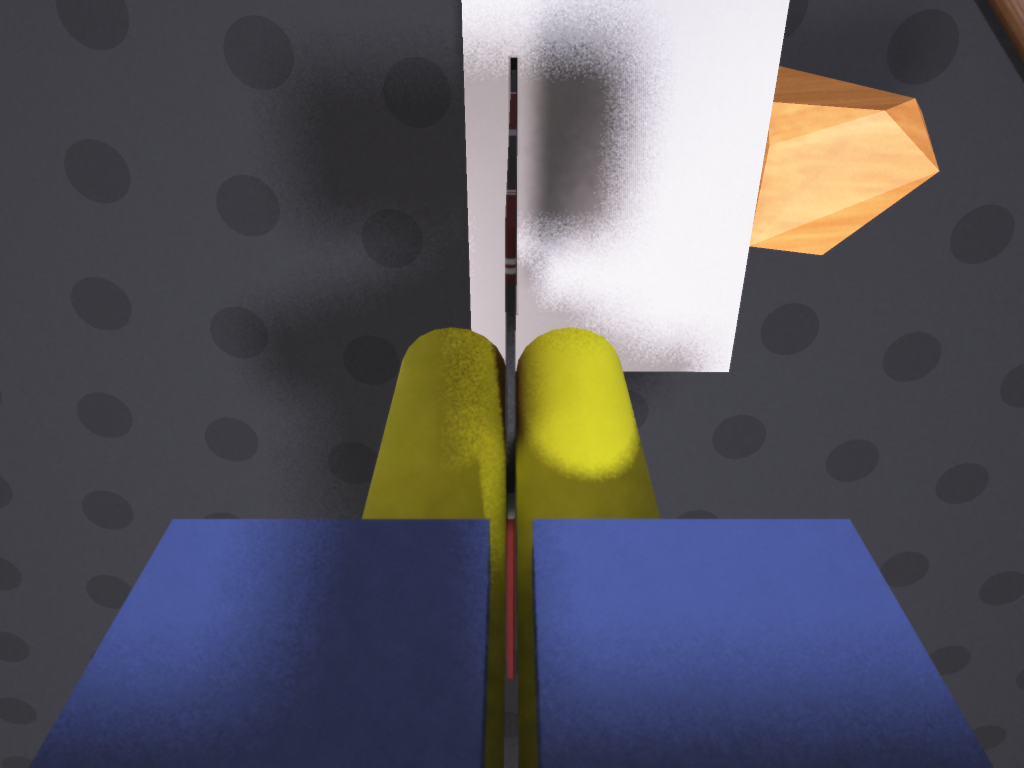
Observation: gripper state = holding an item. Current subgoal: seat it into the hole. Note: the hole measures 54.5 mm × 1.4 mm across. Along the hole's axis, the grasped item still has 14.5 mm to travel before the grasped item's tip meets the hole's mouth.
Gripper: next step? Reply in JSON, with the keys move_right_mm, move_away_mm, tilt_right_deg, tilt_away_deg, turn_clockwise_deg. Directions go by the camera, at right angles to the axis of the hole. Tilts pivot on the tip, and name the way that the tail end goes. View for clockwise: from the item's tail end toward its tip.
{"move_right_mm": 0.0, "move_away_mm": 0.0, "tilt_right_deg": 0, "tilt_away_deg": 0, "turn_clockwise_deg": 0}

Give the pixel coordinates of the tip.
(513, 217)

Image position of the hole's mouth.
(513, 196)

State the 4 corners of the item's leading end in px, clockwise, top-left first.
(511, 78), (516, 78), (515, 335), (511, 335)

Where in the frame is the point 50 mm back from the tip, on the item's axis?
(512, 331)

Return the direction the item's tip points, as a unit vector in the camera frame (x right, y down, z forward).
[0.01, -0.50, 0.87]

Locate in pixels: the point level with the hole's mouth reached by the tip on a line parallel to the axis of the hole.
(513, 196)
